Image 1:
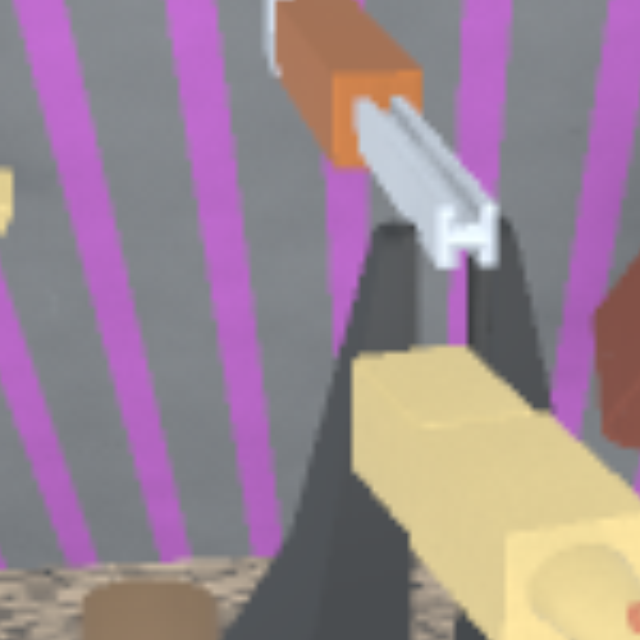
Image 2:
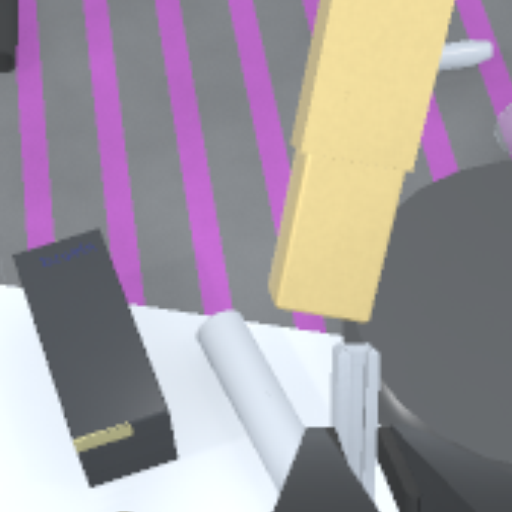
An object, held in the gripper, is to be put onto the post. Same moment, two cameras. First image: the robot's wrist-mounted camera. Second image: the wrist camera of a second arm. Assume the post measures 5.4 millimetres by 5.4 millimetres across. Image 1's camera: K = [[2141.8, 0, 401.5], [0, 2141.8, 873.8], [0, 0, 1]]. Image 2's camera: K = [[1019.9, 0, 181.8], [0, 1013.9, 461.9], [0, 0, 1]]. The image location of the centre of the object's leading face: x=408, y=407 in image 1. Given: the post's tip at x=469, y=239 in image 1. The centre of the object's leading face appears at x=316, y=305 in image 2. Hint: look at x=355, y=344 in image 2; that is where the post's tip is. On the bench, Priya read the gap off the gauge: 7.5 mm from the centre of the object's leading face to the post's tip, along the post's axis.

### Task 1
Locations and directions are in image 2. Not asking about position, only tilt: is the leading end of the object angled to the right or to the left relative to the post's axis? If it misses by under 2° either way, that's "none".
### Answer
Left
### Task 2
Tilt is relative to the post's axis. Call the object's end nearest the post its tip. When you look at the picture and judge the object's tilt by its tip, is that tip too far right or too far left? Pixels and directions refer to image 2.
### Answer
The tip is too far left.
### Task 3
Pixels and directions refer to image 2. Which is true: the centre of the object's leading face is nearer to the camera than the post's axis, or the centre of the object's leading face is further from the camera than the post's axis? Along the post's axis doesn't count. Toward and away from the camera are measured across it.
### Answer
Nearer
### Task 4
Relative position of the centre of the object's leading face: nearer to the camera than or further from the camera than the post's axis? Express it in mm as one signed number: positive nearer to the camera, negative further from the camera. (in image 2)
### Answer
13.6
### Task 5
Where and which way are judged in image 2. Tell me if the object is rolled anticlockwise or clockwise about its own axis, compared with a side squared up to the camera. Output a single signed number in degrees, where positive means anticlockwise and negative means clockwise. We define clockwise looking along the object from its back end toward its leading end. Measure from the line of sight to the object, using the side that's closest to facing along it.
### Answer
9.9
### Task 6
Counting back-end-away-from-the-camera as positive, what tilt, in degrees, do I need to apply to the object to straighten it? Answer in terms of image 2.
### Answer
2.1 degrees
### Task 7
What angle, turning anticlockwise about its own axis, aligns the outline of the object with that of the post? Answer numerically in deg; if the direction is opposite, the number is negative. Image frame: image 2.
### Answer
0.0
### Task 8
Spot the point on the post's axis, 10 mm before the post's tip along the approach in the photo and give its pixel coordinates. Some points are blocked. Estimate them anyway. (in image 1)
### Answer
x=491, y=267
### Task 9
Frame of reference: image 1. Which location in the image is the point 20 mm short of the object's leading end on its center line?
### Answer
x=491, y=493
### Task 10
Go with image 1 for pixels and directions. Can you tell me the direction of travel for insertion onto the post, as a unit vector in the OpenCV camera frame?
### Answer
[-0.16, -0.49, 0.85]
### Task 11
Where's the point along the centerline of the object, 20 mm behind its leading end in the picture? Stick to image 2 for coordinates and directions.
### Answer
x=355, y=128
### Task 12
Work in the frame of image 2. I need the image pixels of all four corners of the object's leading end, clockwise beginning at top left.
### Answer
x=266, y=287, x=354, y=302, x=369, y=324, x=274, y=308
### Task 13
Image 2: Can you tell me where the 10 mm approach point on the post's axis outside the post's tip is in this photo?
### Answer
x=358, y=267
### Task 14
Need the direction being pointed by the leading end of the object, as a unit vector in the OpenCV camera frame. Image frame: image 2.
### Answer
[-0.17, 0.91, 0.37]
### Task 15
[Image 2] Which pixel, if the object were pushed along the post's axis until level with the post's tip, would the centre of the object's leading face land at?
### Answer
x=314, y=367
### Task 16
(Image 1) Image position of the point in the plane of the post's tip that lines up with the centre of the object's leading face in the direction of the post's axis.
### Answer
x=395, y=382
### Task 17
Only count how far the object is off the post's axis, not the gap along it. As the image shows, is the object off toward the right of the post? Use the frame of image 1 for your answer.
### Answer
No
